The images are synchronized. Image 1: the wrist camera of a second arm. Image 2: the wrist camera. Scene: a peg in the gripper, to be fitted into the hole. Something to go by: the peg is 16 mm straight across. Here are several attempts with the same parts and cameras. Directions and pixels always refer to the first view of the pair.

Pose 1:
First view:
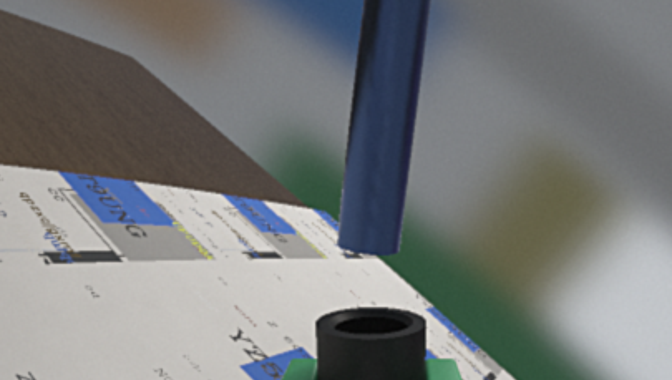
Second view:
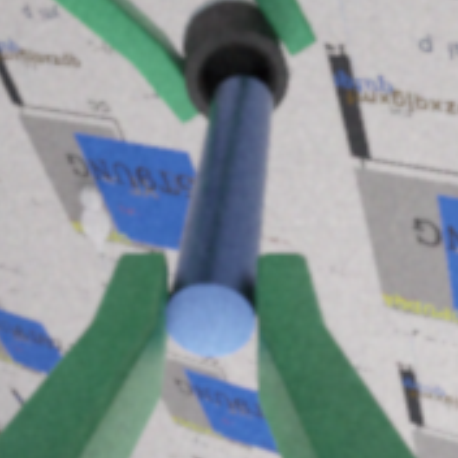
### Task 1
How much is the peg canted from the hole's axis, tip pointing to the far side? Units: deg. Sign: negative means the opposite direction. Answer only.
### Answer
4
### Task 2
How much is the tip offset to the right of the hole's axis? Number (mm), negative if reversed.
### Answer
0
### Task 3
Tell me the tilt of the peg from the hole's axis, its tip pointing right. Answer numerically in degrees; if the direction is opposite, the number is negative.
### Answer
-7
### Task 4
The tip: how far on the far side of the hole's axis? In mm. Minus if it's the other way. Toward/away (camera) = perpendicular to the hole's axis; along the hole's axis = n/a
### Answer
-1
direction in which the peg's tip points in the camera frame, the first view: [-0.12, 0.92, 0.37]
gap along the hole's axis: 20 mm

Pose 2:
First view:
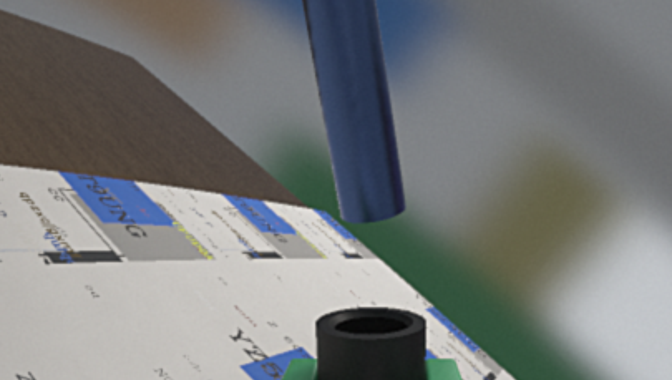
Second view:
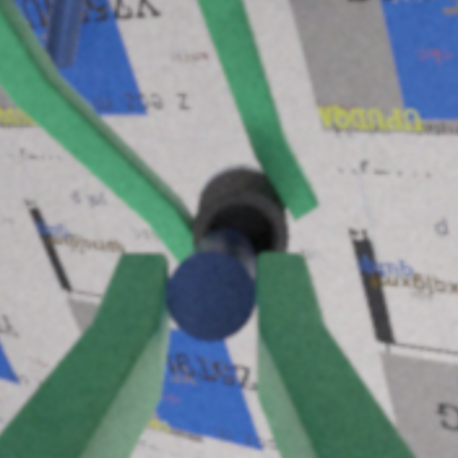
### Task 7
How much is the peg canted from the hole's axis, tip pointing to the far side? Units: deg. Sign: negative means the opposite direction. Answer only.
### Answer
13
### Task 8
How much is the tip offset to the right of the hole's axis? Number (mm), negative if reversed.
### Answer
1
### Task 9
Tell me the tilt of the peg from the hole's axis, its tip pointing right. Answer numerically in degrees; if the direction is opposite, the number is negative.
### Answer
8
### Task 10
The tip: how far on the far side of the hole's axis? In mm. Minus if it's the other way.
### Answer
-6
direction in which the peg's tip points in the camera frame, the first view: [0.14, 0.85, 0.51]
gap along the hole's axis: 30 mm

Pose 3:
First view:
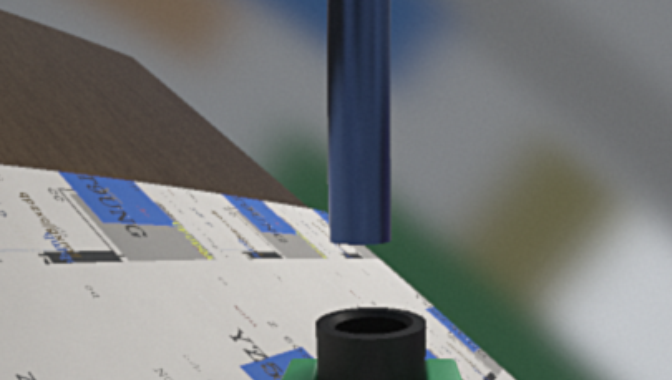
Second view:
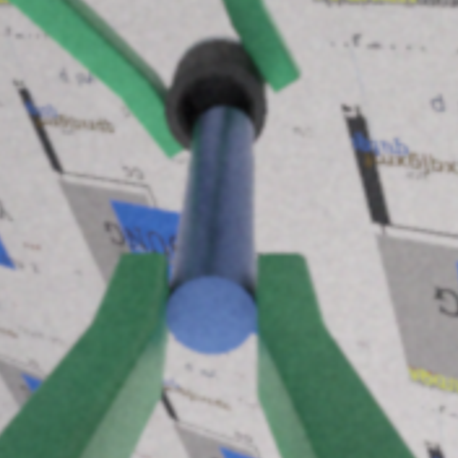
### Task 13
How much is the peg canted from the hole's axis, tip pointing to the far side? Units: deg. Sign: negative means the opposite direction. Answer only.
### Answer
-1
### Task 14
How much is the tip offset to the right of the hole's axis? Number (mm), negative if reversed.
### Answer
-2
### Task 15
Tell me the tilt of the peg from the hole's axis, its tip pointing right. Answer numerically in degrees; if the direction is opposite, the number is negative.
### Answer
0
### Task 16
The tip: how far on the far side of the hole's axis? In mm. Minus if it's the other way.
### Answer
2
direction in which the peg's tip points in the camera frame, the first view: [0.00, 0.96, 0.29]
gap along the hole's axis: 21 mm

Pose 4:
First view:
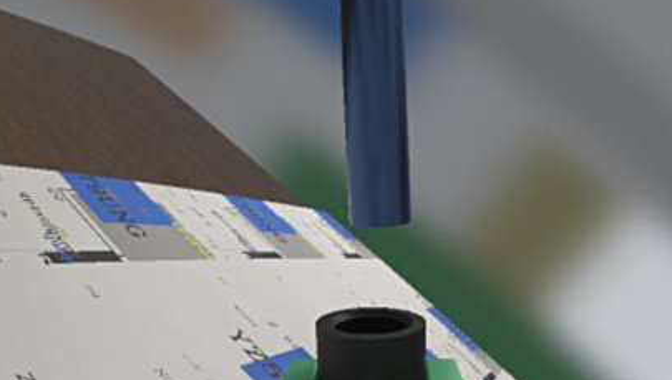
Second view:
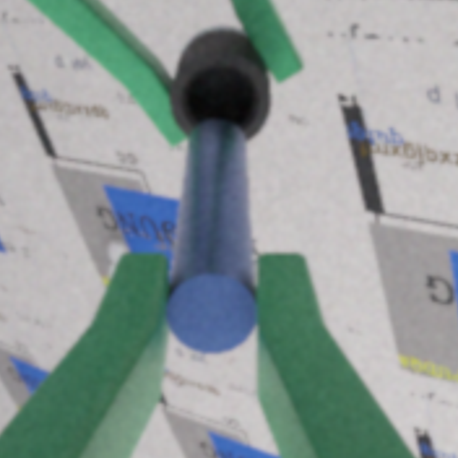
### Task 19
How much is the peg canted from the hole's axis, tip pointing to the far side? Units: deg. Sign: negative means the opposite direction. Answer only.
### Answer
1
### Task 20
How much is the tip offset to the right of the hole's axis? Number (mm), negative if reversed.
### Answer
3
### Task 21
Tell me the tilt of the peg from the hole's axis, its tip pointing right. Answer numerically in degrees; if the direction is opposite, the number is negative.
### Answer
2
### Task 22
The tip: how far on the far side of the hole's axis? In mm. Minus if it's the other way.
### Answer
4
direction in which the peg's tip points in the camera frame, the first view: [0.04, 0.94, 0.33]
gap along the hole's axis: 26 mm

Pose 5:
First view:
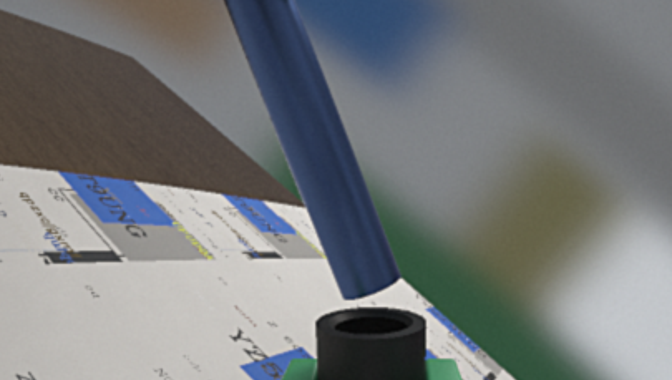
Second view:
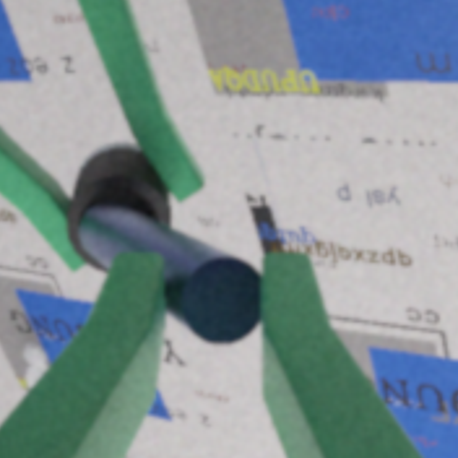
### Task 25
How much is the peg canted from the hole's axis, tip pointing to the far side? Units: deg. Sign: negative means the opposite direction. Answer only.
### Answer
1
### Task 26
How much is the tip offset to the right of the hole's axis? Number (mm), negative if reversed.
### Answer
0
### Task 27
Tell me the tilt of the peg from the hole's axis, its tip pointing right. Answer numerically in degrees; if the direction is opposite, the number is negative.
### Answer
20
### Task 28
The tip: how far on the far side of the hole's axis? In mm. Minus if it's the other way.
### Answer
-3
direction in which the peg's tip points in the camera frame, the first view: [0.35, 0.88, 0.32]
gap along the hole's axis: 10 mm

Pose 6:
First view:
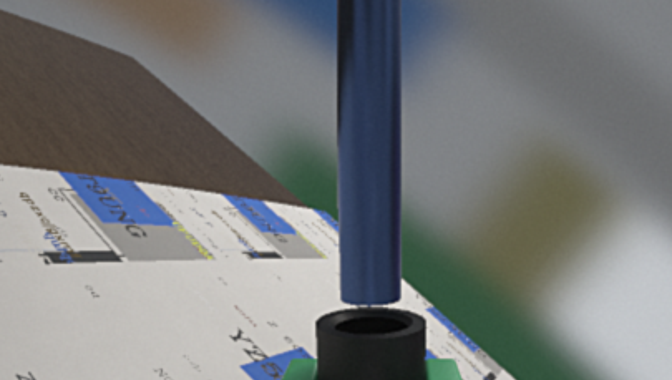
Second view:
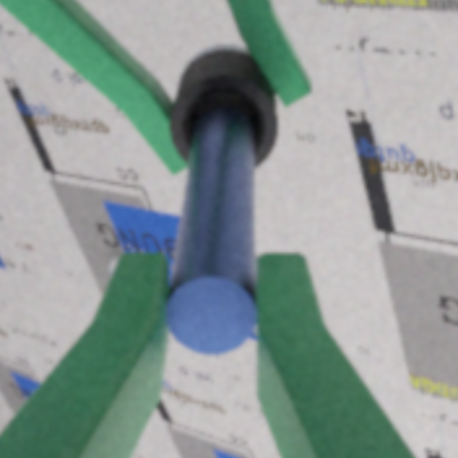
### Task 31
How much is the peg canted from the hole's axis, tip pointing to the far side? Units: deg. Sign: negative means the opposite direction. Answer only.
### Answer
0
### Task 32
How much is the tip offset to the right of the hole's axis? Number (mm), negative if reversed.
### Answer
0
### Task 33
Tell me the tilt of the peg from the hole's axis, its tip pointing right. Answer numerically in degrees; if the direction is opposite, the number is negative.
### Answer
0
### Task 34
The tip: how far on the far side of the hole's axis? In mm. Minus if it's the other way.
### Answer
0
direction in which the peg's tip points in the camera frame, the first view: [0.00, 0.95, 0.31]
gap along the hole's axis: 6 mm
